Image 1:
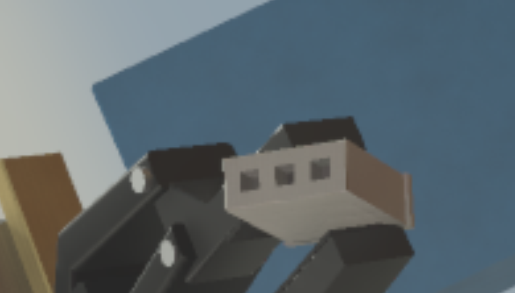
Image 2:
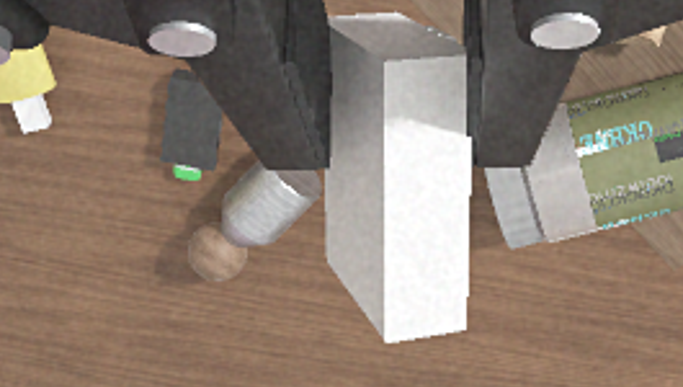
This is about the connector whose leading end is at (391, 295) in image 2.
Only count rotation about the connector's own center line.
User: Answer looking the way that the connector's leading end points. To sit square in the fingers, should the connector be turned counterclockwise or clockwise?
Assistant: clockwise

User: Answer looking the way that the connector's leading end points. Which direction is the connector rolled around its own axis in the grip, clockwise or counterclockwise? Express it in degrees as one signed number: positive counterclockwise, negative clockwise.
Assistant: 21

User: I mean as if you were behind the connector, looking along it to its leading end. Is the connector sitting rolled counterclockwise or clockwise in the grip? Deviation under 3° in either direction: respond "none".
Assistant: counterclockwise

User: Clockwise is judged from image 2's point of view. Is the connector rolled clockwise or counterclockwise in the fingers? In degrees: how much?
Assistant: counterclockwise, 21°
